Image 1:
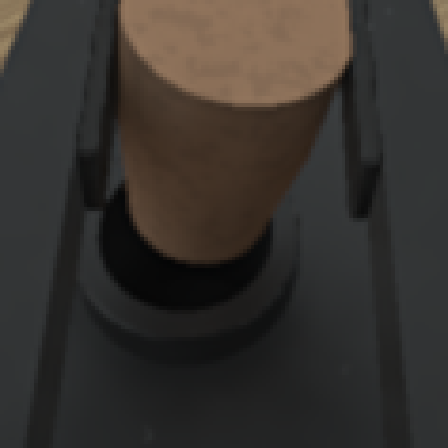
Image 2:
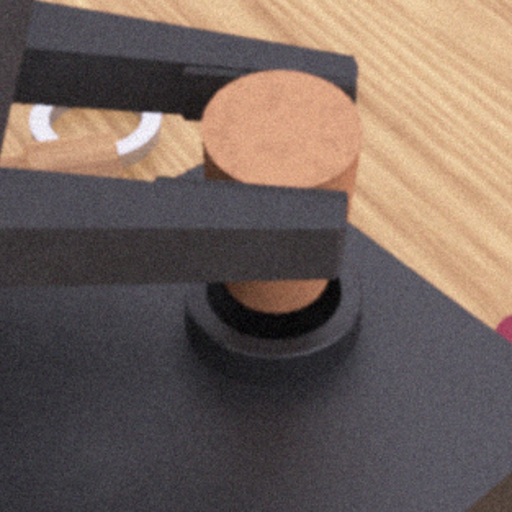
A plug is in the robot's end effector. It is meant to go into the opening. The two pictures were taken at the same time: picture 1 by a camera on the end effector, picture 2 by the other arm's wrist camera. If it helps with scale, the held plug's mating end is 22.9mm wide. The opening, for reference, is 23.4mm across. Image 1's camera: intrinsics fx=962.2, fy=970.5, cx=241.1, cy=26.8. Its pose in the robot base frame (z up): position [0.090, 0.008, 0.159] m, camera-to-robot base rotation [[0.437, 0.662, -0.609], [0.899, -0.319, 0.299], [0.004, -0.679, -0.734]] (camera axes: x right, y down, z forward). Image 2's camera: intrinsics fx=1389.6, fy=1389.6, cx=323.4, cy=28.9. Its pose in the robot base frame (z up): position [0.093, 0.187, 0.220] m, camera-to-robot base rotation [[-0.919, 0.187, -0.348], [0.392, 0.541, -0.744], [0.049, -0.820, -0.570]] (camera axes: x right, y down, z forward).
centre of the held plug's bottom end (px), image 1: [199, 199]
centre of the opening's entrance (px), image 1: [185, 229]
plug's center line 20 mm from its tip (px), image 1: [220, 101]
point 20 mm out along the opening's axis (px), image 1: [179, 139]
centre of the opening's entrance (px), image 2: [274, 288]
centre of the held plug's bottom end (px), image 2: [275, 268]
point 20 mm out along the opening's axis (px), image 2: [277, 200]
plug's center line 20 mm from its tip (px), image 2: [279, 190]
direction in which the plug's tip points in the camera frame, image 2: [-0.05, 0.73, 0.68]
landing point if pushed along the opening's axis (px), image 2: [274, 297]
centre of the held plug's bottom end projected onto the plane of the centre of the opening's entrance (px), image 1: [201, 228]
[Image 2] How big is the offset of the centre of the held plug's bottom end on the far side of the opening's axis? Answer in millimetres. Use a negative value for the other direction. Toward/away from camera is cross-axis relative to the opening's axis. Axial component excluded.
-2
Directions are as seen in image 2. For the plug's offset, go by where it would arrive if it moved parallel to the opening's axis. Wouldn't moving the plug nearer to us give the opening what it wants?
No
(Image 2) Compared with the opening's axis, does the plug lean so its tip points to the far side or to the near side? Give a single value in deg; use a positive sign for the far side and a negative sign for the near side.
8
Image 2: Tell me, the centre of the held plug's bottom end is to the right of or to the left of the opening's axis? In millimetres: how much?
0 mm
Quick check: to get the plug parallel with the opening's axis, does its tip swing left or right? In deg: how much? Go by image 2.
0°
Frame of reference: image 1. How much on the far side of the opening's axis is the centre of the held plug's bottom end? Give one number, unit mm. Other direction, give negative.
0
